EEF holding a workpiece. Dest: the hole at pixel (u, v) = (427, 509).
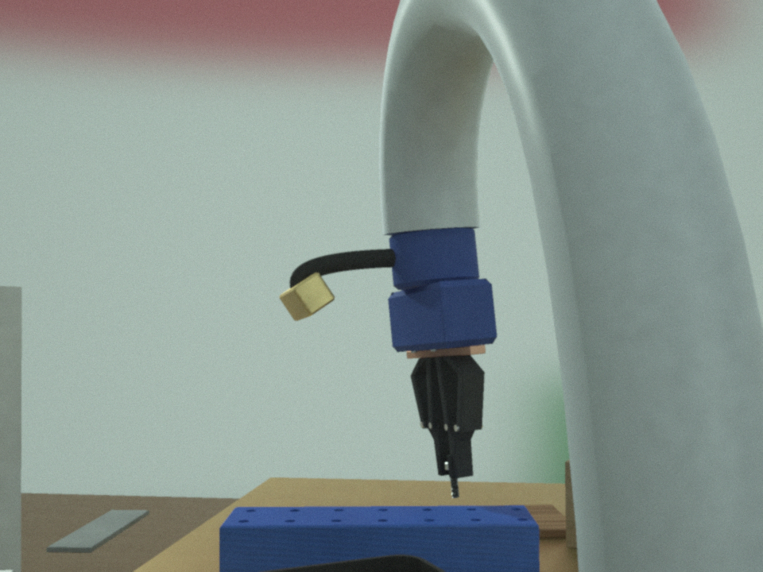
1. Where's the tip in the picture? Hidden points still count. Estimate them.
(455, 497)
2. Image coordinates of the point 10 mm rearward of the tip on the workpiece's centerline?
(454, 483)
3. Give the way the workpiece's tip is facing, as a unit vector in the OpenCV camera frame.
[0.09, 0.99, -0.07]
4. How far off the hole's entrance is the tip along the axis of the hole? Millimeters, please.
1.8 mm
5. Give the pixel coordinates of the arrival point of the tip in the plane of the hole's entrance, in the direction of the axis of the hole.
(455, 499)
